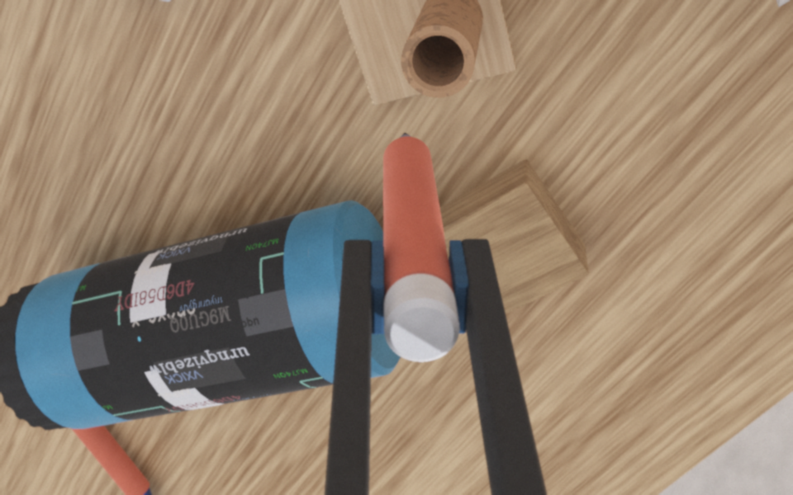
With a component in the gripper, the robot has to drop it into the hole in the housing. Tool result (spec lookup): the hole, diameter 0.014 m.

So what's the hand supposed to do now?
Swing the component's rear end 8° left and 7° away from the camera, pivoting on its leading end. Shift the component 2.1 mm right and 18.3 mm towards the camera. Then slide it straight in.

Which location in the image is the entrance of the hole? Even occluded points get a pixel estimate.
[437, 62]

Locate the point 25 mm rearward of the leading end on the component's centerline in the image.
[407, 167]

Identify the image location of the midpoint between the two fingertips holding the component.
[416, 263]

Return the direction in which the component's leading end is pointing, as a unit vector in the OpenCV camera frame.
[-0.02, -0.45, 0.89]

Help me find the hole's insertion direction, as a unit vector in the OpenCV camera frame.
[0.14, -0.51, 0.85]

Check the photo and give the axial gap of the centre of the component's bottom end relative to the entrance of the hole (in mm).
10.4

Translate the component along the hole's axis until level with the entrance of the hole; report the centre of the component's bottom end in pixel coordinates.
[410, 120]

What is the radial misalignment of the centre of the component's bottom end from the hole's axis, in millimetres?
18.4
